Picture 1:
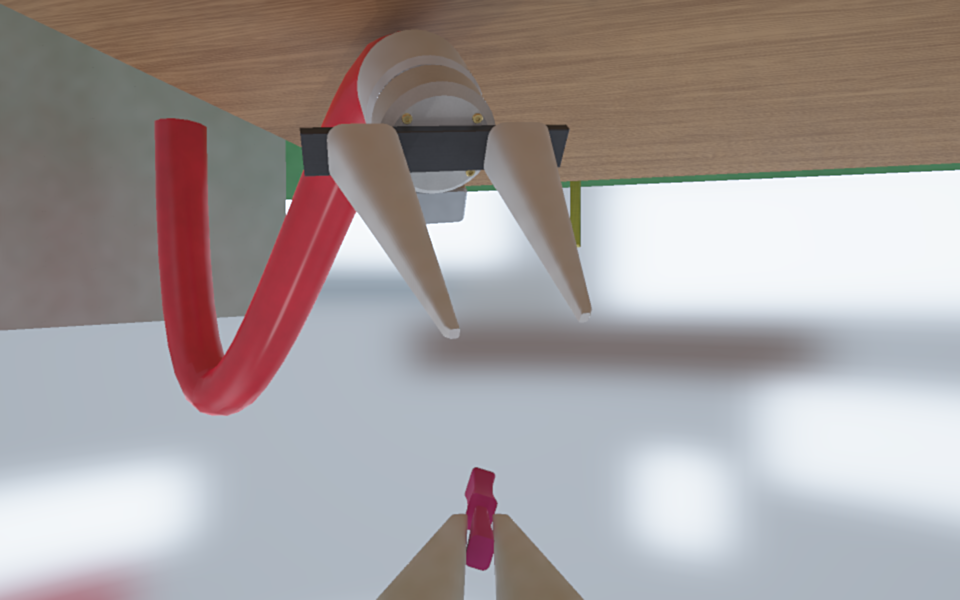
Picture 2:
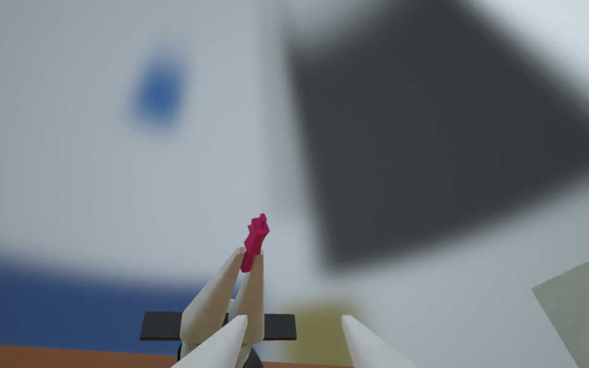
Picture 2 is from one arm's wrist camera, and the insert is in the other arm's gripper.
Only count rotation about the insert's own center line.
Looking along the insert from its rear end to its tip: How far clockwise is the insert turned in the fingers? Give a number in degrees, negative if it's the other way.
17
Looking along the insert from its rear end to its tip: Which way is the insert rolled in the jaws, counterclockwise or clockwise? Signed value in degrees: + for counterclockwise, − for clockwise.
-17
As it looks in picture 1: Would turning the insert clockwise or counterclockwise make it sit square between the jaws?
Counterclockwise
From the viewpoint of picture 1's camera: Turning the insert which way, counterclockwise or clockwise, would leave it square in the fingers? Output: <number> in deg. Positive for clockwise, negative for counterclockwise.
-17
